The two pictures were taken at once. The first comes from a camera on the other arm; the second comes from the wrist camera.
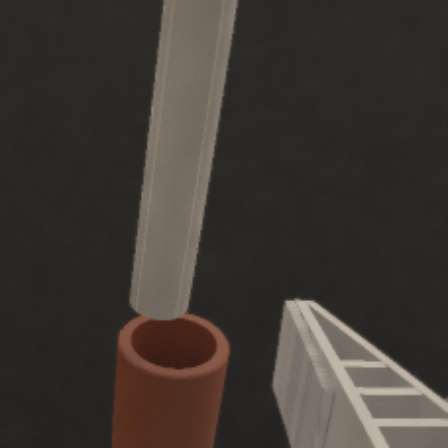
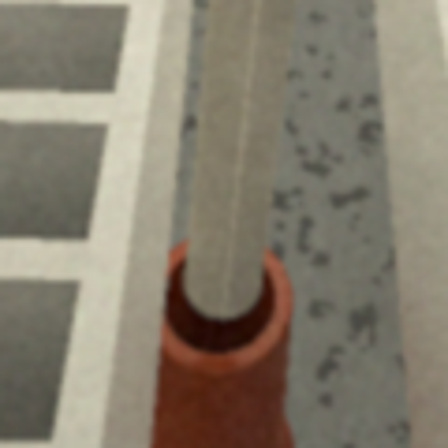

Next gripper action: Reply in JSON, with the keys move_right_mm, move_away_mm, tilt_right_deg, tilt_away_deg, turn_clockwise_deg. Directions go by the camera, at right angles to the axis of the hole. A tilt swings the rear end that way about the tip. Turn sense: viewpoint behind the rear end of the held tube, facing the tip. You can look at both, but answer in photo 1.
{"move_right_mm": 3.4, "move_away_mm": 3.7, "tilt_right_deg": -2, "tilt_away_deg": 2, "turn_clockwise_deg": 0}
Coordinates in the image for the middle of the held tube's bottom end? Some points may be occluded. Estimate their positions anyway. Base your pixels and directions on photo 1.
[158, 302]
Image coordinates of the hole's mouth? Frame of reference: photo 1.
[174, 341]
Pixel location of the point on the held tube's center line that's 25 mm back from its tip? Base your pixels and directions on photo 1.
[177, 173]
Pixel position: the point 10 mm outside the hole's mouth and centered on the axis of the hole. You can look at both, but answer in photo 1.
[179, 296]
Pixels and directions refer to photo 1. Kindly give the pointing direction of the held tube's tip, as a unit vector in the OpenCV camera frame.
[-0.10, 0.79, 0.60]
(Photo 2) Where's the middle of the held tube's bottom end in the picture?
[222, 280]
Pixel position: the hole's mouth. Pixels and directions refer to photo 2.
[219, 296]
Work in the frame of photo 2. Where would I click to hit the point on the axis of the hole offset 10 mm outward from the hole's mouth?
[220, 249]
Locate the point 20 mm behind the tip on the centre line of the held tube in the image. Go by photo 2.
[234, 176]
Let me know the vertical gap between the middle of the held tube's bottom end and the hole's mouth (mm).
10.8
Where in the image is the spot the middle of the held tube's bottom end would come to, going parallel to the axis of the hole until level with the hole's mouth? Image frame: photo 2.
[221, 332]
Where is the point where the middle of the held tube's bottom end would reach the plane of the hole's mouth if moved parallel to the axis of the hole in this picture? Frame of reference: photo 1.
[154, 351]
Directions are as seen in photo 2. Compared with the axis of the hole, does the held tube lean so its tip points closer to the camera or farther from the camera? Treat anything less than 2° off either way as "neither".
neither
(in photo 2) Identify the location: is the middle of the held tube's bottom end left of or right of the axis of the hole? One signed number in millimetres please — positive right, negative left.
+0.4
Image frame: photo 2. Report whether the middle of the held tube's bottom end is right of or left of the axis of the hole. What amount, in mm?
0.4 mm right
